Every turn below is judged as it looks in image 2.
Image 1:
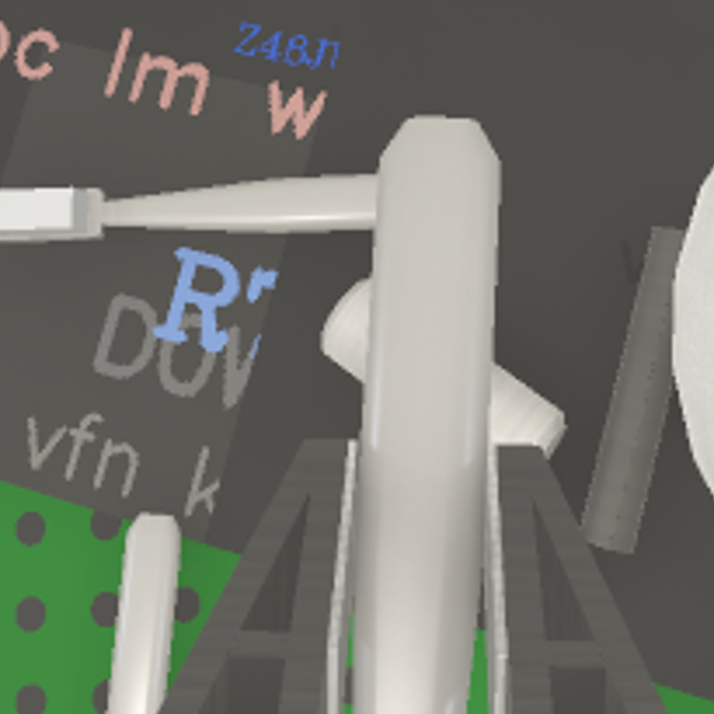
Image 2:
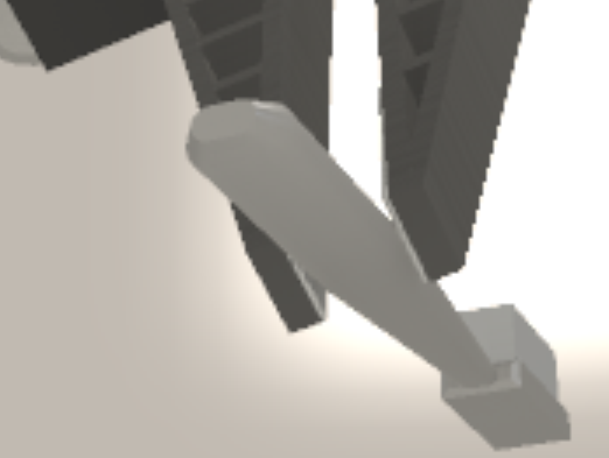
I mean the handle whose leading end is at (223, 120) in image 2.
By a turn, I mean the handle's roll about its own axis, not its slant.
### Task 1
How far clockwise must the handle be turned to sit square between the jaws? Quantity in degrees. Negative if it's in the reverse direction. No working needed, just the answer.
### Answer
-11.7
